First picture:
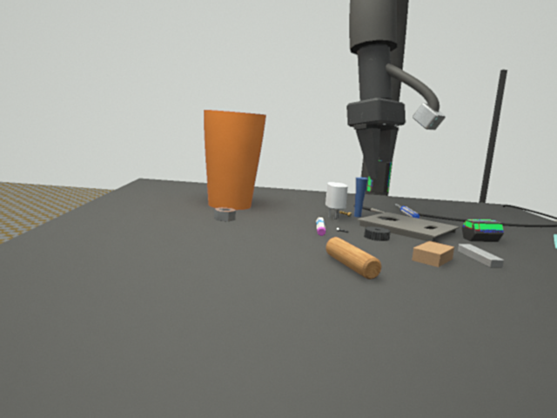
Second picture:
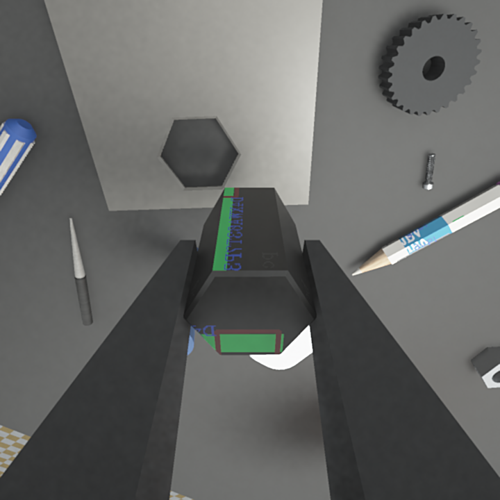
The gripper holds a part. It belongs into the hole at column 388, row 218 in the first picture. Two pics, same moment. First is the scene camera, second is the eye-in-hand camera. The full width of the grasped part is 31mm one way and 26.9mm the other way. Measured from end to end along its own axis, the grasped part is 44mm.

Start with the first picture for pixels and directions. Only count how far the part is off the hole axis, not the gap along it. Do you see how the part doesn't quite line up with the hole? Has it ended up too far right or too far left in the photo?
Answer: It's ended up too far left.

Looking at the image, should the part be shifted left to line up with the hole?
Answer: No

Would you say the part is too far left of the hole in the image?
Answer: Yes

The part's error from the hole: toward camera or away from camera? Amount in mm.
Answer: Toward camera, 14.0 mm.

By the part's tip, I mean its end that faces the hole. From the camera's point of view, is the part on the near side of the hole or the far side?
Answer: The near side.
